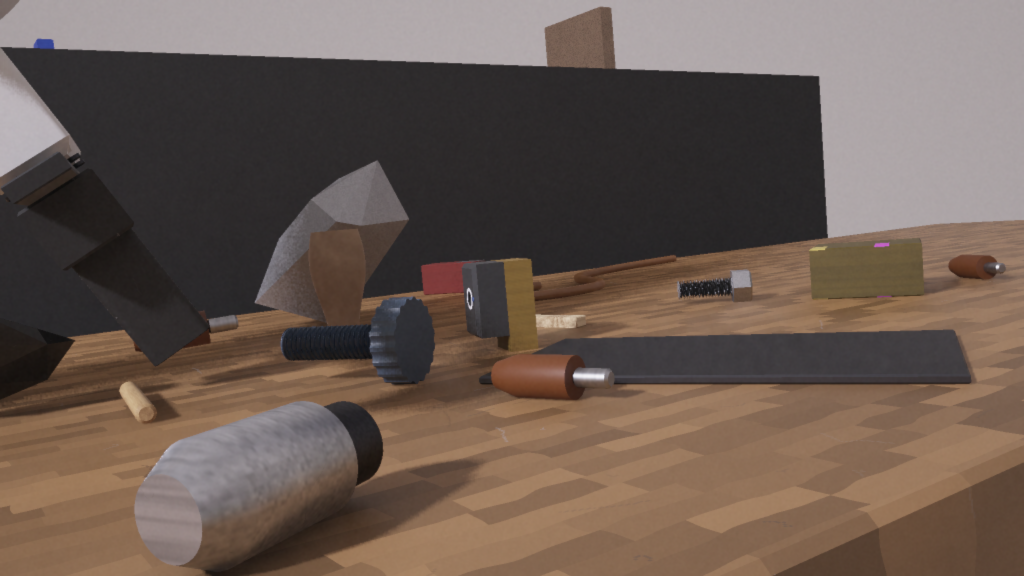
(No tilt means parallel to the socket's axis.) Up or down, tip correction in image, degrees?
Down 4°
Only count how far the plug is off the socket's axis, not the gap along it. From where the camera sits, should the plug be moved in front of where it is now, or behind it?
in front
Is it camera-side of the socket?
No.
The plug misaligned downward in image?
No
